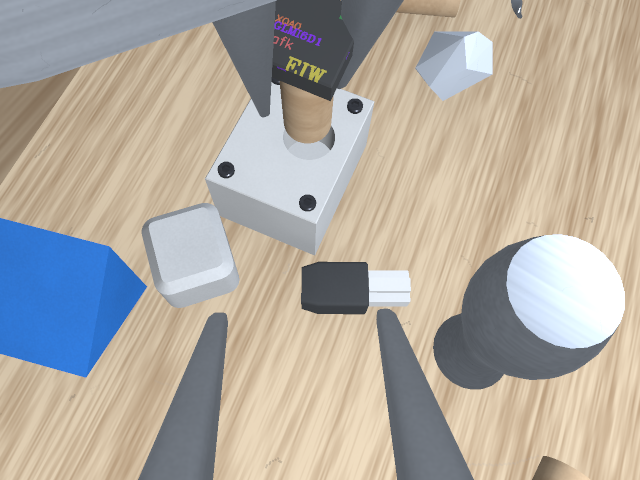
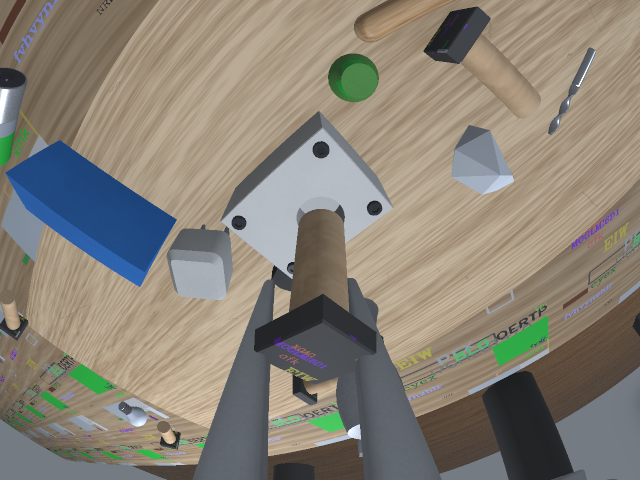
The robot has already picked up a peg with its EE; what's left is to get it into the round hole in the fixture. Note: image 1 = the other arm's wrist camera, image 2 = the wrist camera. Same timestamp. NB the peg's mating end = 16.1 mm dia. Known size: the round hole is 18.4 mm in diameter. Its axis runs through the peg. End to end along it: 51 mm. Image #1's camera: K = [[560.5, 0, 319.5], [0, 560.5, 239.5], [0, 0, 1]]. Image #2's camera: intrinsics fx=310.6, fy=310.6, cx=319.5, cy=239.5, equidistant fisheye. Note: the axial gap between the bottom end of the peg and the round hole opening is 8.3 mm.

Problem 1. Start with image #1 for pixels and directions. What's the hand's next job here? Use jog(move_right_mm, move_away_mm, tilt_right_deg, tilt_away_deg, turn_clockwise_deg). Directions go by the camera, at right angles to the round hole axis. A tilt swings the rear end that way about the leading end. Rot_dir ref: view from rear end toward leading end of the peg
jog(0.6, -1.0, 0, 7, 0)
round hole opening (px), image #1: [309, 136]
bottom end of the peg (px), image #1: [307, 121]
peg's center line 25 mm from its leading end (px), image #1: [307, 83]
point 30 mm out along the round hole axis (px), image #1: [309, 83]
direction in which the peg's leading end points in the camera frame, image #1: [-0.02, 0.24, 0.97]
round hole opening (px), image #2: [320, 218]
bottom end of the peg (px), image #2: [321, 227]
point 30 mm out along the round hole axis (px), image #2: [324, 268]
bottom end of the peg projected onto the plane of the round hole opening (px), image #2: [320, 215]
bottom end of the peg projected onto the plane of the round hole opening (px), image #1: [307, 134]
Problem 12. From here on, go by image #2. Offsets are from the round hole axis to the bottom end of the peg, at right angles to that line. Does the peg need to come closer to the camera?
No.
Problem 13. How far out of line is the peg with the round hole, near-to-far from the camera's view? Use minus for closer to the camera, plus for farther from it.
-1 mm
